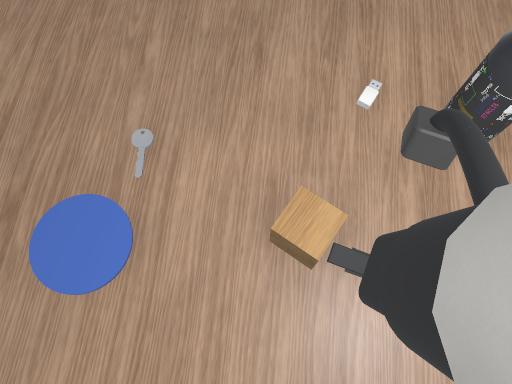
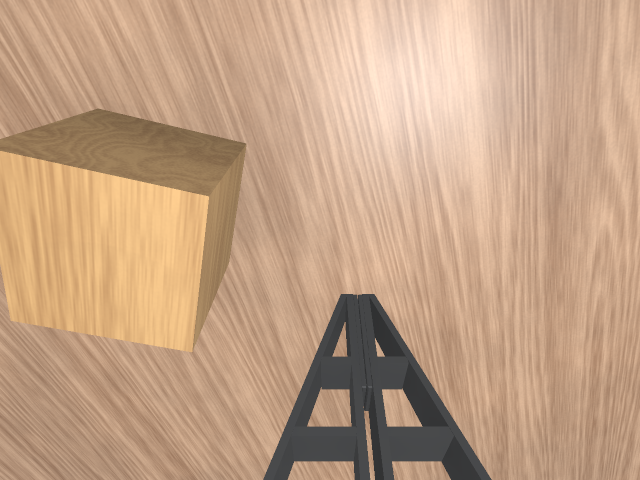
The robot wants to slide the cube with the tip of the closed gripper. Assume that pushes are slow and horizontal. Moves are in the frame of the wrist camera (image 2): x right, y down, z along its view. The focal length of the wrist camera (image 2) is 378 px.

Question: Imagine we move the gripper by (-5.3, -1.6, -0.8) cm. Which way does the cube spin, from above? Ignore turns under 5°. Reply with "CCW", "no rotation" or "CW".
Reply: no rotation

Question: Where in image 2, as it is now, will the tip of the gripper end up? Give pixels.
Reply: (163, 254)

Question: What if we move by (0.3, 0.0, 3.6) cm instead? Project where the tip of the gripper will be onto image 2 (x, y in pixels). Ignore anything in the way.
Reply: (355, 290)

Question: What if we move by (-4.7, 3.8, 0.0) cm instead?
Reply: (195, 439)

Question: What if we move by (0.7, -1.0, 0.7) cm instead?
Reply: (378, 271)

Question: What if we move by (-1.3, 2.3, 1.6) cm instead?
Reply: (311, 368)
